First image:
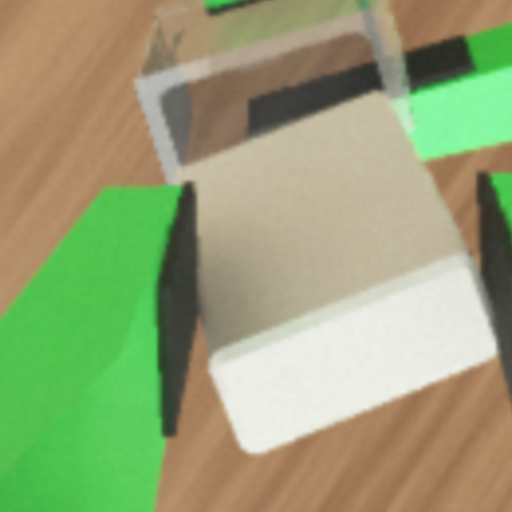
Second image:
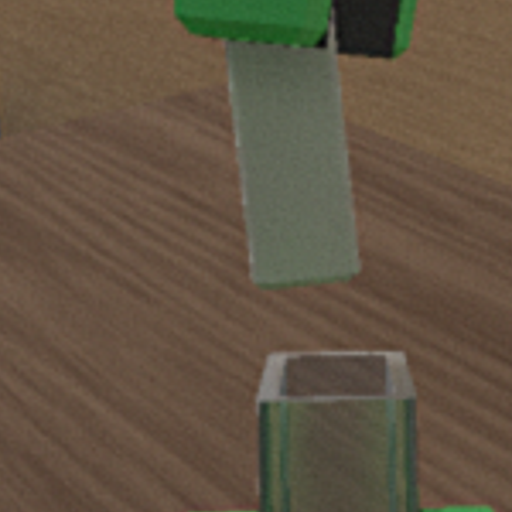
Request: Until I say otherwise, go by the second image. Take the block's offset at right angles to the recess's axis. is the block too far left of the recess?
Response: yes
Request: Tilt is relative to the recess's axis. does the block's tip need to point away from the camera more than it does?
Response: no
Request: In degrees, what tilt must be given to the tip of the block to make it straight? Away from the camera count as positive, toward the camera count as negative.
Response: -8°
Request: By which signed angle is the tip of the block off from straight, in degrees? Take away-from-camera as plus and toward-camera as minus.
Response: +8°
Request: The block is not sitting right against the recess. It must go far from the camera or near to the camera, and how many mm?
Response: Far from the camera, by 1 mm.
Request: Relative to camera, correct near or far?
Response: Far
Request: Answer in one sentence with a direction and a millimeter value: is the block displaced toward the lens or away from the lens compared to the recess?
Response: It is displaced 1 mm toward the lens.
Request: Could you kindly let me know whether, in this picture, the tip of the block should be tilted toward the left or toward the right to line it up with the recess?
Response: The tip should be tilted toward the left.
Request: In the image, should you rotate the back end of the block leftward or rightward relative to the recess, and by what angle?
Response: Rightward, 5°
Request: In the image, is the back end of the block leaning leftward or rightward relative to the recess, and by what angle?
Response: Leftward, 5°
